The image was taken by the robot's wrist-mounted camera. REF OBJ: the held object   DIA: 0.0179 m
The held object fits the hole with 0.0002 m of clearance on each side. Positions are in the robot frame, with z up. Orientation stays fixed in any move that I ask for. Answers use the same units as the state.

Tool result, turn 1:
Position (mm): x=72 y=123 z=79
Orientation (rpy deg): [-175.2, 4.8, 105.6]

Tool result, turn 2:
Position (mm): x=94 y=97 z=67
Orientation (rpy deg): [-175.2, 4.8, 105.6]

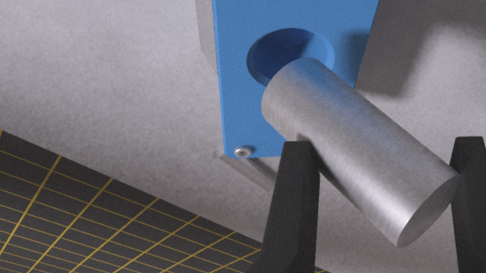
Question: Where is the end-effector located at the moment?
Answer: x=94 y=97 z=67
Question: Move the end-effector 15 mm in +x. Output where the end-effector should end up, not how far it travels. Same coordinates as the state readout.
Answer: x=109 y=97 z=67
